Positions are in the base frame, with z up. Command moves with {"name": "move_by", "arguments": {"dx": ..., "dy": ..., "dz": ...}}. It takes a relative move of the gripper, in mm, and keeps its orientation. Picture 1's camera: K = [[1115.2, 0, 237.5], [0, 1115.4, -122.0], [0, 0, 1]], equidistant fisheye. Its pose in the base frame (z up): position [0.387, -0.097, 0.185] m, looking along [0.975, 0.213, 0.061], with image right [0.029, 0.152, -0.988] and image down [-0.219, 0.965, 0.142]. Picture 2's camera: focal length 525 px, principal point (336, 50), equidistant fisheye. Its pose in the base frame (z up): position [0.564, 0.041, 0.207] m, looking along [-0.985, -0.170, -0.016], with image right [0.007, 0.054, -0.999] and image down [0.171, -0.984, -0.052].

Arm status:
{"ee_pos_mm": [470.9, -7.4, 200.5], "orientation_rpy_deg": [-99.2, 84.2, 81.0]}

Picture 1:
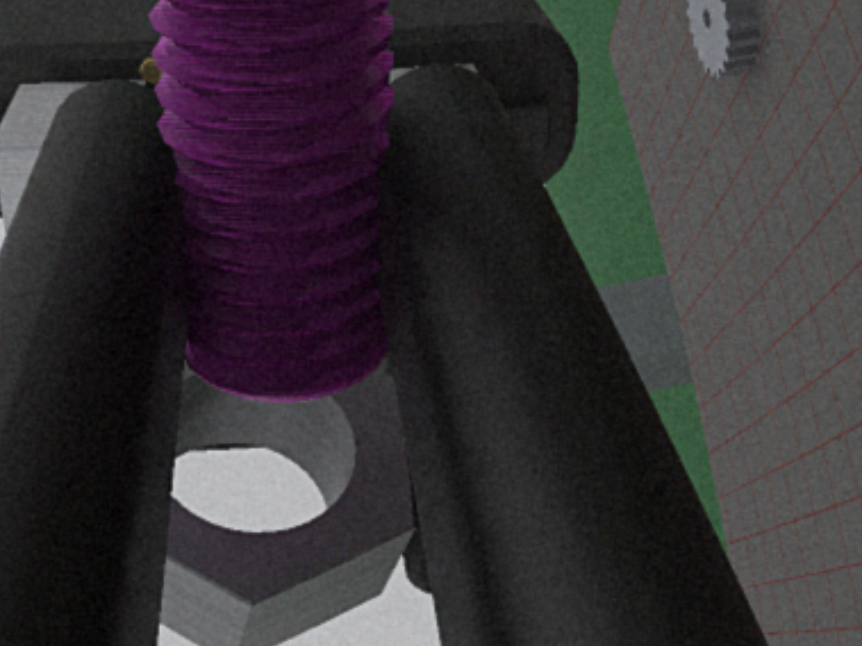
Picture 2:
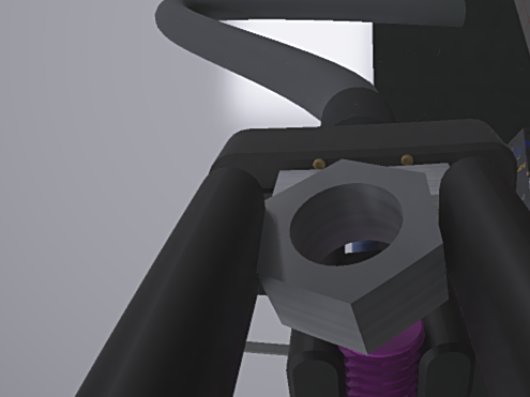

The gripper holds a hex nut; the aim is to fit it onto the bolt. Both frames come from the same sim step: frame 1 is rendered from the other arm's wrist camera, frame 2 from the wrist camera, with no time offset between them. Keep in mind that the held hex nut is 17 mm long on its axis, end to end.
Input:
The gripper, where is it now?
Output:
[470.9, -7.4, 200.5]
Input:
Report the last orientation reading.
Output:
[-99.2, 84.2, 81.0]
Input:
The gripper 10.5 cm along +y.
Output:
{"name": "move_by", "arguments": {"dx": 0.0, "dy": 105.0, "dz": 0.0}}
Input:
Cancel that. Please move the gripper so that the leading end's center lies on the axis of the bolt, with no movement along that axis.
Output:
{"name": "move_by", "arguments": {"dx": -2.7, "dy": 0.4, "dz": -3.8}}
